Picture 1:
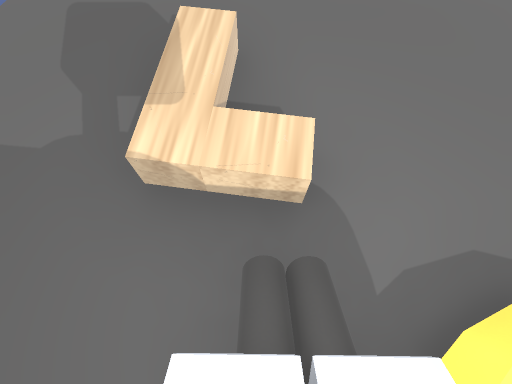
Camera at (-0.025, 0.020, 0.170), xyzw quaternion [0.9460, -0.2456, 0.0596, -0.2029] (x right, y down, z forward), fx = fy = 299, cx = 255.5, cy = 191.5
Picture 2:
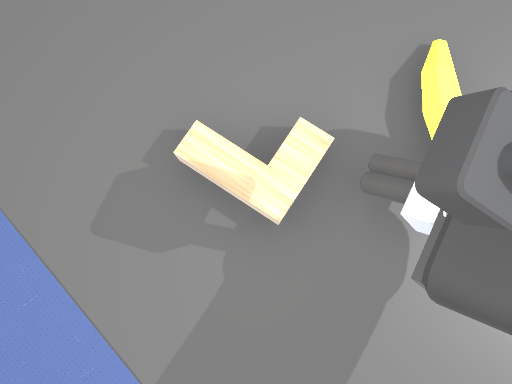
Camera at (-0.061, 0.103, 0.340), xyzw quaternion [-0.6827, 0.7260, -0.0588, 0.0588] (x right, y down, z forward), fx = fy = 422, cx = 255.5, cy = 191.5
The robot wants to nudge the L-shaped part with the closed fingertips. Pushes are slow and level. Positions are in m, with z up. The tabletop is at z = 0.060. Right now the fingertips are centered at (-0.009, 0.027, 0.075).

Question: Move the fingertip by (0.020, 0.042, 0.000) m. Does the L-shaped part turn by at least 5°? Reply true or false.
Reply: true

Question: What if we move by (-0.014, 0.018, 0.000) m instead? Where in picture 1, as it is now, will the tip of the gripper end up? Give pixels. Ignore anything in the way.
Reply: (219, 247)

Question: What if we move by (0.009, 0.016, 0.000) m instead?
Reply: (282, 218)
